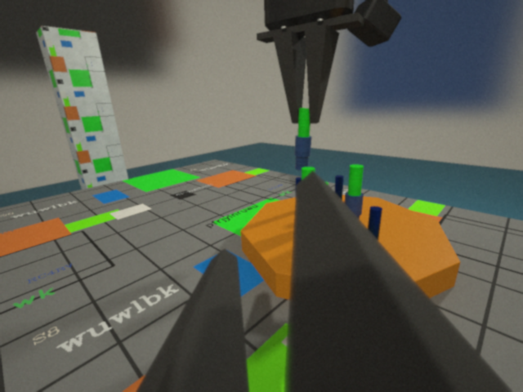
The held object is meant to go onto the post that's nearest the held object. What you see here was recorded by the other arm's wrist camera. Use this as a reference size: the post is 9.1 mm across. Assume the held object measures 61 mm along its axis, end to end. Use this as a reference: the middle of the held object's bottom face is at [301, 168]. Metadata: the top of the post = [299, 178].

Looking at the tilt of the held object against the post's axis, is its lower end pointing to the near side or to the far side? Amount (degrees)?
Far side, 1°
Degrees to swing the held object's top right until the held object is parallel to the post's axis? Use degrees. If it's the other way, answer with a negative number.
-3
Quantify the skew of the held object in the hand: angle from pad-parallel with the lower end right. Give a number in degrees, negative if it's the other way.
-4
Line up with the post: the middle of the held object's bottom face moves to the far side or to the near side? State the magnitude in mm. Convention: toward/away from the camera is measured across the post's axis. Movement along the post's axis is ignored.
Unclear from this view: somewhere between 3.0 mm to the near side and 14.0 mm to the far side. A closer look or another angle would help.
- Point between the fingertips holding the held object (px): [305, 123]
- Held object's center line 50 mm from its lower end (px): [304, 120]
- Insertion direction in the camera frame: [0.04, 0.94, 0.34]
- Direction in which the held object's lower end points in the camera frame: [-0.01, 0.93, 0.37]
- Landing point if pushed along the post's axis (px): [301, 179]
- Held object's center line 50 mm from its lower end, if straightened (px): [301, 120]
